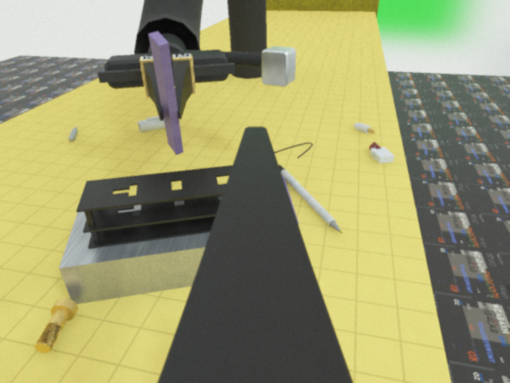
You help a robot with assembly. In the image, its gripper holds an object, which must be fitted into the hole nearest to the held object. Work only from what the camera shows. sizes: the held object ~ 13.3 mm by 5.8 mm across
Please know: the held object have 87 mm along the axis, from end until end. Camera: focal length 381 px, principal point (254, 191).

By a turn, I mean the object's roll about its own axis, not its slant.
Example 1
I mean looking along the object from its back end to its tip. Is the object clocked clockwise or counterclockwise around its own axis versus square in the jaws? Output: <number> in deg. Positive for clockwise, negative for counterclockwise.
-23
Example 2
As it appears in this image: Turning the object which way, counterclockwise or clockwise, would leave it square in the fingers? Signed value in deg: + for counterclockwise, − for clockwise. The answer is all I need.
-23
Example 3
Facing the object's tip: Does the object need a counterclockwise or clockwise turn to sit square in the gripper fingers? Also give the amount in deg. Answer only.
Counterclockwise, 23 degrees
